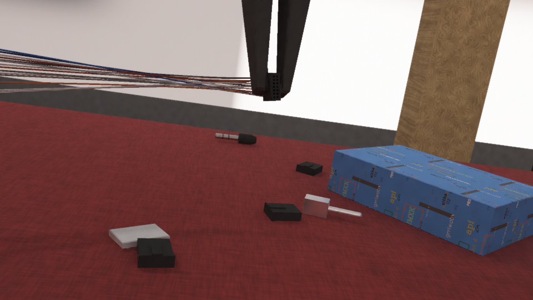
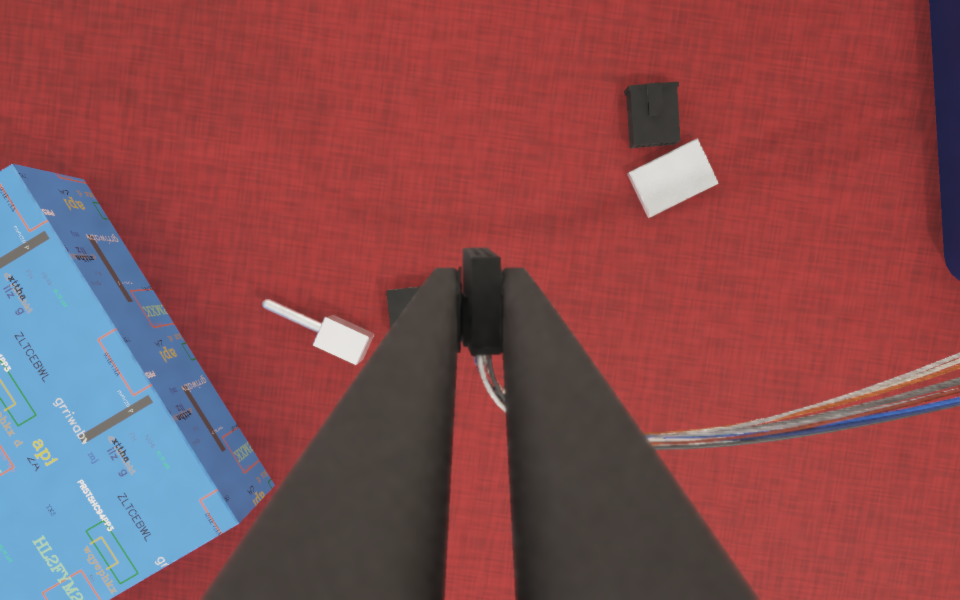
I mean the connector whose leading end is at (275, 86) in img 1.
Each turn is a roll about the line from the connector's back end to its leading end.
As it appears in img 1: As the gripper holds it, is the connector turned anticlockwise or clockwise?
anticlockwise
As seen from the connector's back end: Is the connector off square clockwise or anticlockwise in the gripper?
clockwise
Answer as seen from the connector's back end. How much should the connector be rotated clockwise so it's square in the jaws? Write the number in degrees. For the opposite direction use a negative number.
-8
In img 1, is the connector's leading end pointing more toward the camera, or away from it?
toward
